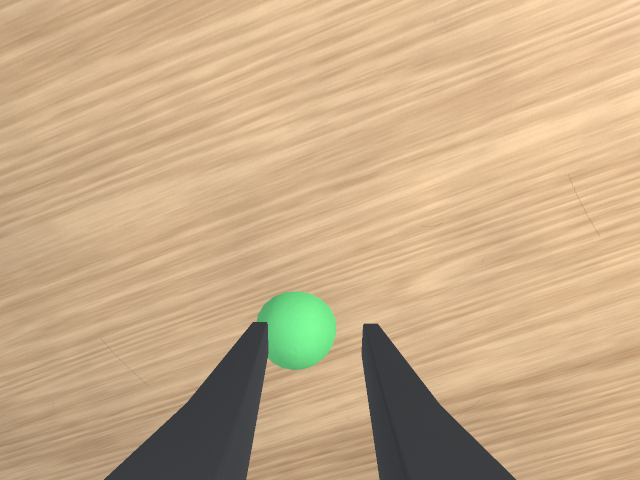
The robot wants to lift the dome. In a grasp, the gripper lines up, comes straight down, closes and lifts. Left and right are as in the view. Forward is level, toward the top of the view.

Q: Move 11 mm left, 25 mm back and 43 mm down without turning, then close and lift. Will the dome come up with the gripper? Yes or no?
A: No

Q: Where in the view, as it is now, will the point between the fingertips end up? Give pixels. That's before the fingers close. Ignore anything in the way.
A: [295, 334]

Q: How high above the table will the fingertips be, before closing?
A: 15 mm
